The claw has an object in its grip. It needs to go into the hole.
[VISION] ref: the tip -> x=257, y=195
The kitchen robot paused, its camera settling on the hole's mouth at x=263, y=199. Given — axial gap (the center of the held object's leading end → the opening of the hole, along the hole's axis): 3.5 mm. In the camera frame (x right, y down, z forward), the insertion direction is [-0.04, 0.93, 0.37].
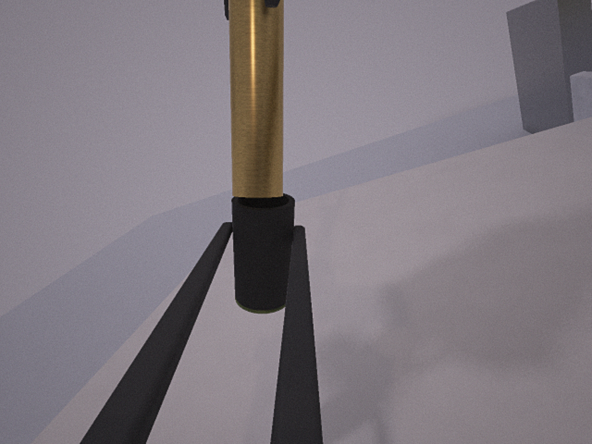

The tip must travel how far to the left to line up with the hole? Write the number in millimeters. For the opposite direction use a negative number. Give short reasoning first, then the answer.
Tip at x=257, y=195, hole at x=263, y=199
Gap along the axis ≈ 3.5 mm
Pushed straight in, it lands at x=257, y=203
Its miss has a component of 5.6 px to the left
Scale that way ≈ 2.53 px/mm
Offset = 5.6 / 2.53 = 2.2 mm
Final answer: -2.2

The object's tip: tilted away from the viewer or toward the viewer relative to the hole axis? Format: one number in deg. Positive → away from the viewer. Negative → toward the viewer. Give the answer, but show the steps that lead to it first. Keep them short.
If it were straight, the object would be seen about 73° from end-on
It's seen about 86° from end-on
Its tail end leans 86 - 73 = 13° away from the viewer, so its tip points toward the viewer
Final answer: -13

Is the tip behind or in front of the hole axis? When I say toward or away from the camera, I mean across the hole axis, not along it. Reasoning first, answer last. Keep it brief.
Tip at x=257, y=195, hole at x=263, y=199
Gap along the axis ≈ 3.5 mm
Pushed straight in, it lands at x=257, y=203
Its miss has a component of 4.3 px toward the viewer
Scale that way ≈ 0.8 px/mm
Offset = 4.3 / 0.8 = 5.4 mm
Final answer: in front
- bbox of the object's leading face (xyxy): [232, 193, 283, 197]
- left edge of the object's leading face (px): x=232, y=195
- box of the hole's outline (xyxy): [237, 192, 289, 208]
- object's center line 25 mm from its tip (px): x=257, y=128
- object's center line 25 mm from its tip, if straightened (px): x=257, y=128
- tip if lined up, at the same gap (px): x=263, y=191
